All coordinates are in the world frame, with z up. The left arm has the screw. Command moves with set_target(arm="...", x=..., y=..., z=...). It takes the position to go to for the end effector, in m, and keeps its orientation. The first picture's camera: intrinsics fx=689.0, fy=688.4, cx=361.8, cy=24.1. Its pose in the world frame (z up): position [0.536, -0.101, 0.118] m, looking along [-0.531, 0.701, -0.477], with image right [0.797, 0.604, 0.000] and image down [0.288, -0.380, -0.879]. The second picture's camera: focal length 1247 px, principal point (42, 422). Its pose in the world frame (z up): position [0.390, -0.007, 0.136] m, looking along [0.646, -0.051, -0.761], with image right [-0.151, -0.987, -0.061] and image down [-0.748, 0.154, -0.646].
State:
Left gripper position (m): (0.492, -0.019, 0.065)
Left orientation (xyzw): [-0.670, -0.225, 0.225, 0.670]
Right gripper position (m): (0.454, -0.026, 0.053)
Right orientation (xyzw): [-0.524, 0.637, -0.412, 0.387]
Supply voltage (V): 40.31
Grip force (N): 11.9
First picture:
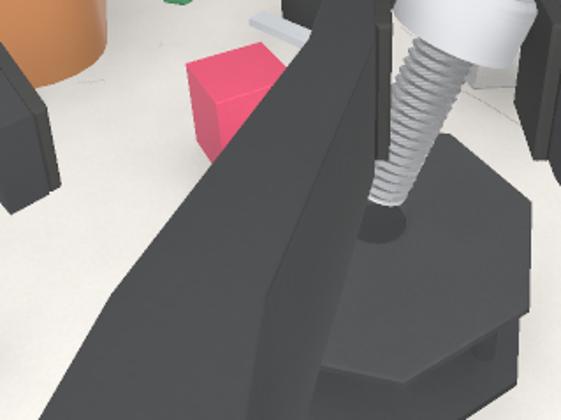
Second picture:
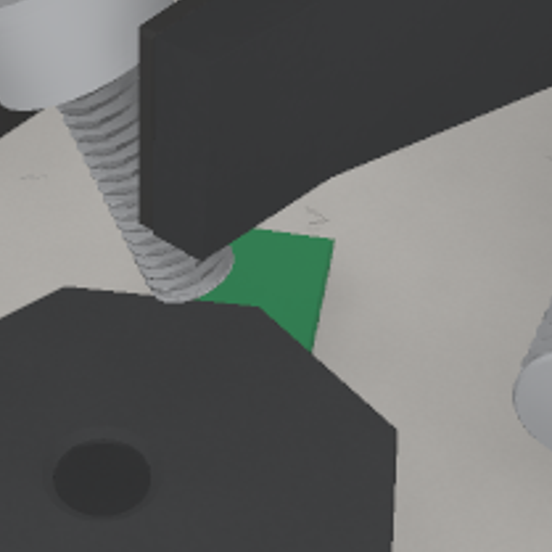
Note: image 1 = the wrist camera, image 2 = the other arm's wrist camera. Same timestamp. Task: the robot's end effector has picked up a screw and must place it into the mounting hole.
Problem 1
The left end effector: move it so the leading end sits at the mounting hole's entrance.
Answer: set_target(arm="left", x=0.483, y=-0.007, z=0.044)

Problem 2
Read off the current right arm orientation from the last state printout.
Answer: [-0.524, 0.637, -0.412, 0.387]
